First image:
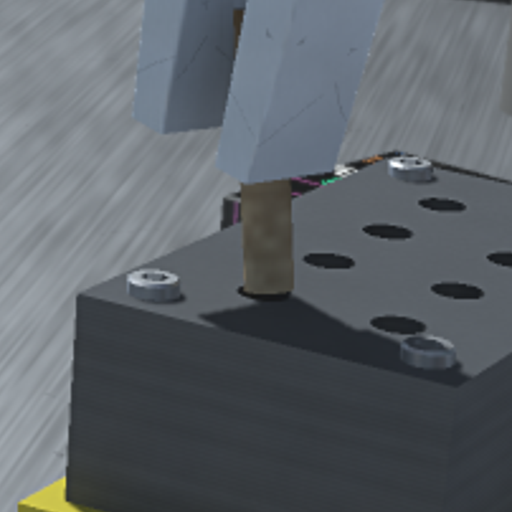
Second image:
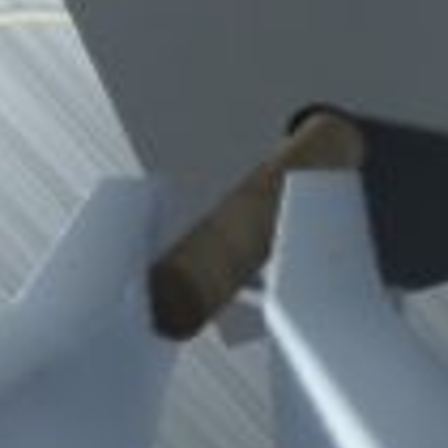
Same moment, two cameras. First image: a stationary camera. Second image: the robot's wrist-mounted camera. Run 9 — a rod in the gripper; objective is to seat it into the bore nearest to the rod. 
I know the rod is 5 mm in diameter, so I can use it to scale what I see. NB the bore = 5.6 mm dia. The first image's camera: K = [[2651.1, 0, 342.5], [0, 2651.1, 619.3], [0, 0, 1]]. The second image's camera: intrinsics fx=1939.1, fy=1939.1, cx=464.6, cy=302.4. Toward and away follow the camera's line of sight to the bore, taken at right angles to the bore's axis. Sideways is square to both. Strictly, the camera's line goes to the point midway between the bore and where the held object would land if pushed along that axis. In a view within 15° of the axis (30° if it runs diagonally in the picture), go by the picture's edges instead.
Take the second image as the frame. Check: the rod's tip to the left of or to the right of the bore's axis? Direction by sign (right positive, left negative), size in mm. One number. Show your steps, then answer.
Leading end at (331, 145), bore at (323, 140)
Gap along the axis ≈ 0.6 mm
Pushed straight in, it lands at (333, 142)
Its miss has a component of 9.4 px right
Scale that way ≈ 13.81 px/mm
Offset = 9.4 / 13.81 = 0.7 mm
Answer: 0.7
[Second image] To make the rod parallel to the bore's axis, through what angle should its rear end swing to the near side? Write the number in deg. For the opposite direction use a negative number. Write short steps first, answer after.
Leading end at (331, 145)
20 mm back along its center line: (220, 254)
If it were straight, that would be at (272, 256)
The difference has a component of 25.3 px to the far side
At about 13.99 px/mm, that's 25.3 / 13.99 = 1.8 mm
Its rear end leans asin(1.8 / 20) = 5° that way, so its leading end points to the near side
Answer: 5
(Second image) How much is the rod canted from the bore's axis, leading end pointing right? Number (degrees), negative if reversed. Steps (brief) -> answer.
Leading end at (331, 145)
20 mm back along its center line: (220, 254)
If it were straight, that would be at (272, 256)
The difference has a component of 46.6 px left
At about 15.85 px/mm, that's 46.6 / 15.85 = 2.9 mm
Its rear end leans asin(2.9 / 20) = 8° that way, so its leading end points right
Answer: 8
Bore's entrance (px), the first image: (264, 292)
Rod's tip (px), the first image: (269, 289)
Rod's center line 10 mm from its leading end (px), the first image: (265, 189)
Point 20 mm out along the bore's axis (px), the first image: (282, 95)
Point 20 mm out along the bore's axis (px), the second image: (263, 250)
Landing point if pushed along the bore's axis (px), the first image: (268, 294)
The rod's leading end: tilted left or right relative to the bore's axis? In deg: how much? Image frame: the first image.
7° right
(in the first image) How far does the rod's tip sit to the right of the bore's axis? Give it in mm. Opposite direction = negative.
0.4
